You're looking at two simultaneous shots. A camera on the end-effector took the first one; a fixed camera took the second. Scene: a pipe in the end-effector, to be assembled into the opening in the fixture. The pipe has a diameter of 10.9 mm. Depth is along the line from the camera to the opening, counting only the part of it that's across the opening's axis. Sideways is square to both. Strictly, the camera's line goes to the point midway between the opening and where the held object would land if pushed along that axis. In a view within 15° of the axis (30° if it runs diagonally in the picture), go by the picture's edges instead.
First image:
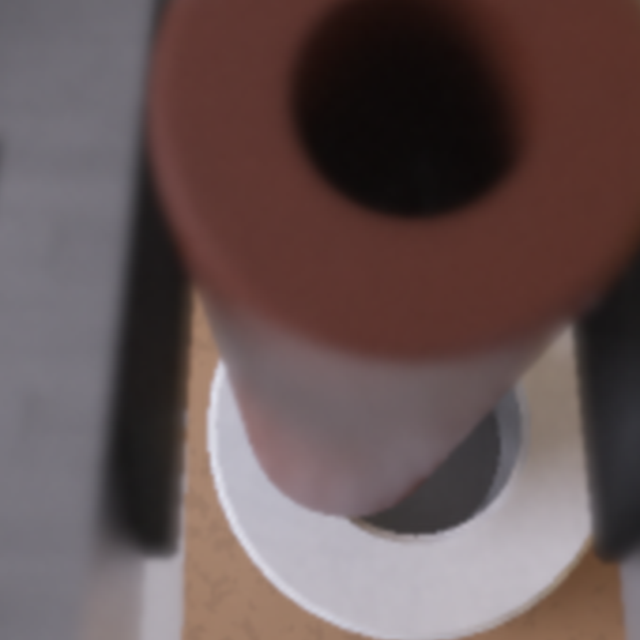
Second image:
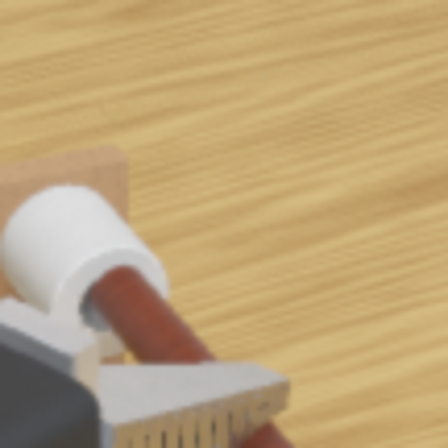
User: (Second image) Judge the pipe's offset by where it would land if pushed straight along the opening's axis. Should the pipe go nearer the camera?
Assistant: No
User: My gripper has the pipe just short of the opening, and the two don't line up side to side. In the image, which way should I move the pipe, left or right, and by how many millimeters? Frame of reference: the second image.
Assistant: Left, 2 mm
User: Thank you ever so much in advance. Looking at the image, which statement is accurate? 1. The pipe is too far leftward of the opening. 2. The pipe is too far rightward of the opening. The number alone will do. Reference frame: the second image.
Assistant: 2
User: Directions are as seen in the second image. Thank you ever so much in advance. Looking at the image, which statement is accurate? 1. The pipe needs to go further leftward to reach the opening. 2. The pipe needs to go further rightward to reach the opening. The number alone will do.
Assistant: 1
